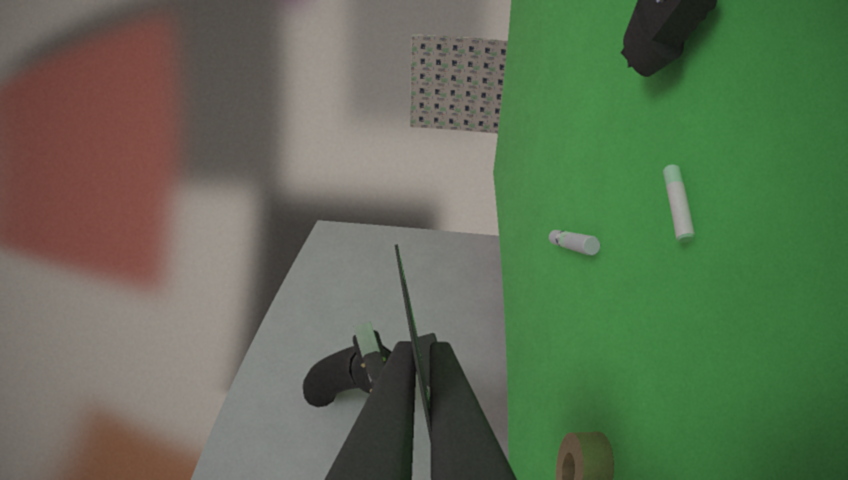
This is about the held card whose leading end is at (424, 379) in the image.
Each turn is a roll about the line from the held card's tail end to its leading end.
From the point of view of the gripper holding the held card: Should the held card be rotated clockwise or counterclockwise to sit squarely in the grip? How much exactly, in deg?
Clockwise, 11 deg
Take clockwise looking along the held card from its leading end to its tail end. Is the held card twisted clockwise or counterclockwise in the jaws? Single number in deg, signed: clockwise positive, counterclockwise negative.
11
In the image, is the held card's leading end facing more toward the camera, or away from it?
Away
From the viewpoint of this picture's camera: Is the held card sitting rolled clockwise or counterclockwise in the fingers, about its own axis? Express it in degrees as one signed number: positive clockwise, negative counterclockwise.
-11
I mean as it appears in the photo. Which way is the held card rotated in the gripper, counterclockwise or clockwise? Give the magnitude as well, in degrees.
Counterclockwise, 11 deg
